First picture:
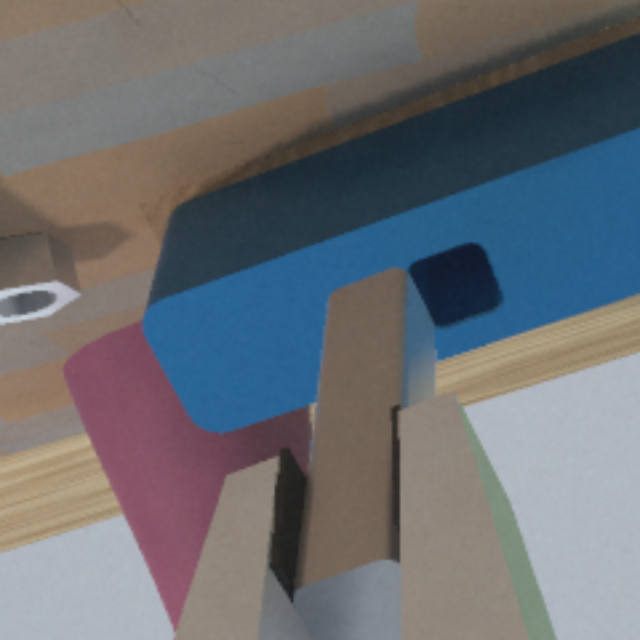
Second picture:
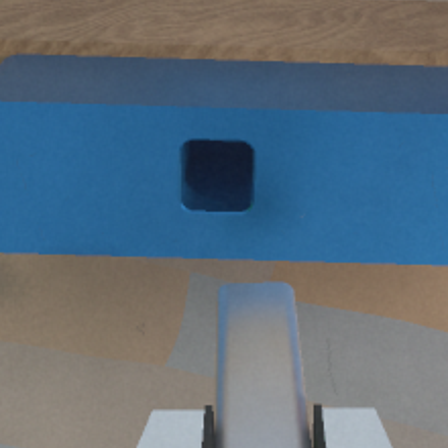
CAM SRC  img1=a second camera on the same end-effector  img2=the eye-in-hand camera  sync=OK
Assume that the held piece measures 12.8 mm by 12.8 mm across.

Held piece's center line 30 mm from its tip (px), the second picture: (260, 411)
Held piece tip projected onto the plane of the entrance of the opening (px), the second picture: (255, 255)
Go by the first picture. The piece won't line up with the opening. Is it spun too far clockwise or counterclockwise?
It's spun 3° too far counterclockwise.
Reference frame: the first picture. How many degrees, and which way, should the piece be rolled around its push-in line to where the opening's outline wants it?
3° clockwise.
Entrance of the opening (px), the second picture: (216, 177)
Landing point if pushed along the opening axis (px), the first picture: (380, 227)
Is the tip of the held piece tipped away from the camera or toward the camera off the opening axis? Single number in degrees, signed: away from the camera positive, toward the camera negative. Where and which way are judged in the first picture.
1
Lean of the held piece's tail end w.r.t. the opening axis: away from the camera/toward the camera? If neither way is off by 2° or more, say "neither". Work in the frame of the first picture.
neither
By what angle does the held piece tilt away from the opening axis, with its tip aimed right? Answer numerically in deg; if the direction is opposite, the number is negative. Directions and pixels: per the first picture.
2
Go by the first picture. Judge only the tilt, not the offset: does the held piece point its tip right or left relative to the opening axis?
Right
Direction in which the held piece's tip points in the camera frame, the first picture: [0.03, -0.50, 0.86]
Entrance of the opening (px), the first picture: (455, 286)
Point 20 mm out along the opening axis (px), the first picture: (462, 349)
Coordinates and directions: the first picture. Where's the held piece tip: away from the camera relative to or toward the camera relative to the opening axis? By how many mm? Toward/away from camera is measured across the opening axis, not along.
Toward, 11.6 mm
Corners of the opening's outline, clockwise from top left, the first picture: (404, 266), (480, 240), (506, 305), (432, 331)
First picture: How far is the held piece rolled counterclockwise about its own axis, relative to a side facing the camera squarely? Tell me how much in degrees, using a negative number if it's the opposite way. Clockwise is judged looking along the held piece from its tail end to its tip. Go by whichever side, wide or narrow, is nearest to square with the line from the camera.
27
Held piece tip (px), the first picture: (381, 315)
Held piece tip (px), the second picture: (255, 318)
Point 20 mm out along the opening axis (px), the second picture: (213, 215)
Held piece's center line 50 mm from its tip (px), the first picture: (371, 525)
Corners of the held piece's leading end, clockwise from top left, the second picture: (216, 283), (294, 281), (294, 351), (218, 353)
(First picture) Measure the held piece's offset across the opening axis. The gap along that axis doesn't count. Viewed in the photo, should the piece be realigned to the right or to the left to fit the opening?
Right
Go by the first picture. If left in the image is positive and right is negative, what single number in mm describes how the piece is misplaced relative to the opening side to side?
+11.6 mm
